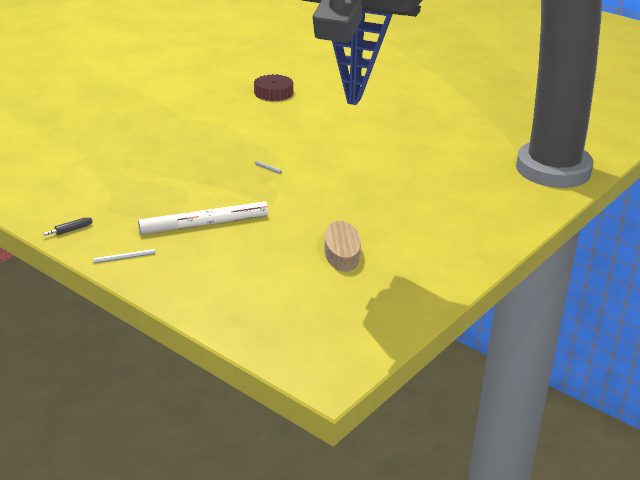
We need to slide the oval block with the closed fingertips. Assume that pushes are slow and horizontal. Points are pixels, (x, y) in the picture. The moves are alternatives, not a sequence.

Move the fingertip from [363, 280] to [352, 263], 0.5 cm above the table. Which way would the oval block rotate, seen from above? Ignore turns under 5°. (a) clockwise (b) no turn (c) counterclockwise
b

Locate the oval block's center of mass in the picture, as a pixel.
[342, 245]

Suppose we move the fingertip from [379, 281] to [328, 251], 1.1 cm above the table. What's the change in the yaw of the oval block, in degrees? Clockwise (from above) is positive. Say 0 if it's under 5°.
34

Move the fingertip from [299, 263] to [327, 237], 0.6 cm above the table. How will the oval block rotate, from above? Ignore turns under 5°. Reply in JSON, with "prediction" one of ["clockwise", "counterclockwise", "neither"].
{"prediction": "clockwise"}

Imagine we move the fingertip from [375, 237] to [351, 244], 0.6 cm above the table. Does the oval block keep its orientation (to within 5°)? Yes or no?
Yes

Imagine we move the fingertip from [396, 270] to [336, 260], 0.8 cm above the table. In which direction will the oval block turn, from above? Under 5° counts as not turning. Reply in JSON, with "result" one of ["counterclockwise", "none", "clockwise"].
{"result": "clockwise"}

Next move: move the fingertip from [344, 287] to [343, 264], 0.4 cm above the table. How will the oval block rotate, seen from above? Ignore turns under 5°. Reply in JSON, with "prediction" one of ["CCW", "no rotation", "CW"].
{"prediction": "no rotation"}
